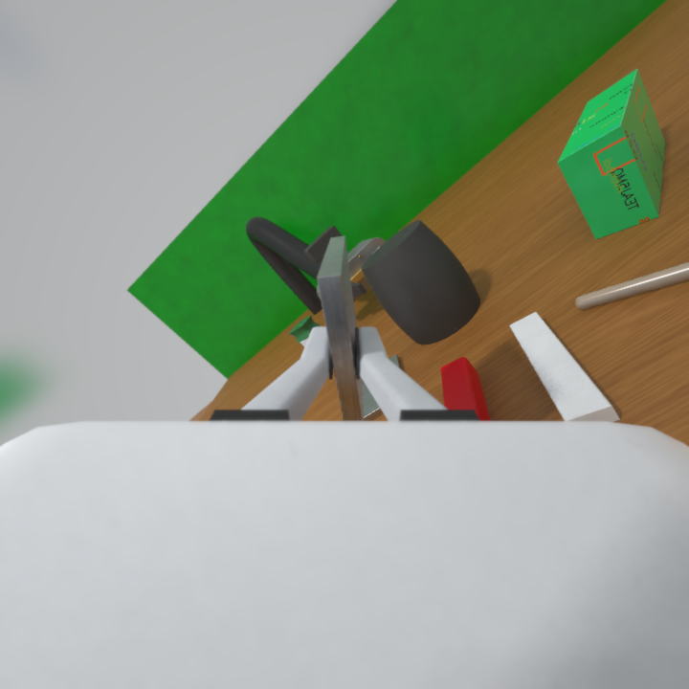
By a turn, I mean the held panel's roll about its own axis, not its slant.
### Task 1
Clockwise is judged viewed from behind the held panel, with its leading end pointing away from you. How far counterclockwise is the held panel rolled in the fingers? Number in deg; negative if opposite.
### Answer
8
